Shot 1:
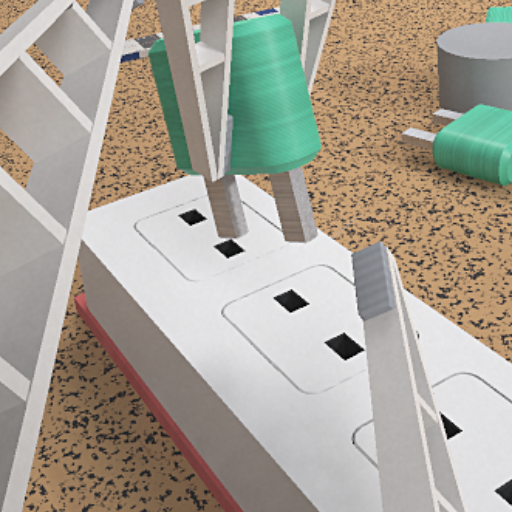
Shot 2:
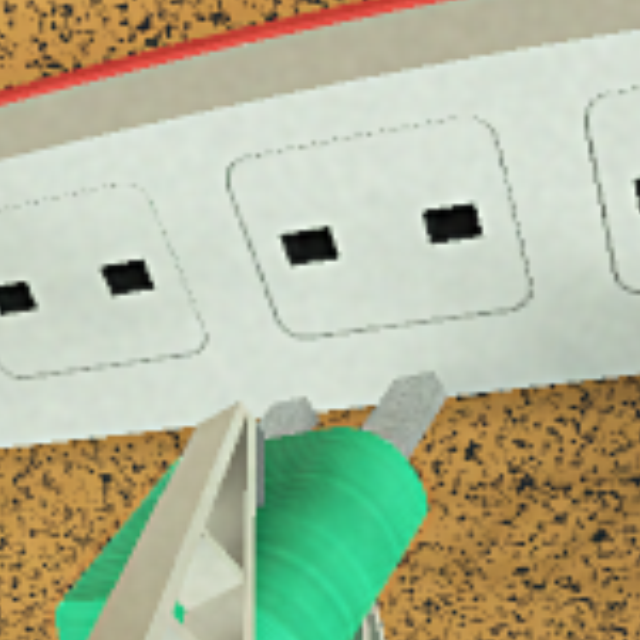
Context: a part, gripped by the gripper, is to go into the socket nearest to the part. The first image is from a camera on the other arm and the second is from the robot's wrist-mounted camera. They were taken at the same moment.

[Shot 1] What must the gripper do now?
Swing the part's rear end 8 degrees to the right and 15 degrees toward the viewer, pivoting on its tip. Twist it 16 degrees clockwise, as seen from its rear end. Move the part 9.5 mm to the right and 3.4 mm away from the viewer. Then push it straight in.
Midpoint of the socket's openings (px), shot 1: (316, 322)
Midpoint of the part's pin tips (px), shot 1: (266, 238)
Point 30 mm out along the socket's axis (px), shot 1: (306, 210)
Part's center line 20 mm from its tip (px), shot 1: (245, 152)
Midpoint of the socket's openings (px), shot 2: (379, 235)
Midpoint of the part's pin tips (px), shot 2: (357, 397)
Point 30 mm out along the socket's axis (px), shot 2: (345, 353)
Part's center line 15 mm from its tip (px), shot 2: (305, 470)
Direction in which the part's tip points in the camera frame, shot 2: [0.48, -0.61, 0.63]
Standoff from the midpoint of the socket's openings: 25.9 mm
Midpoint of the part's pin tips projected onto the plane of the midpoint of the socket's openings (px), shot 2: (385, 293)
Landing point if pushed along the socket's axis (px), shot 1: (277, 335)
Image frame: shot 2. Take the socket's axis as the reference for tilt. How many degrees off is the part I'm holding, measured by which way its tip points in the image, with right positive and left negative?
15°
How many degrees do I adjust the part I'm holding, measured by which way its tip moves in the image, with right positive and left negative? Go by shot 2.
-15°
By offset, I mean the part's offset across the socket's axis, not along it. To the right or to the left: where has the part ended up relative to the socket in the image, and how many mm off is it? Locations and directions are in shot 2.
To the right, 3.1 mm
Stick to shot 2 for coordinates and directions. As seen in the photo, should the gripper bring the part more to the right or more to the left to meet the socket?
It should bring it more to the left.
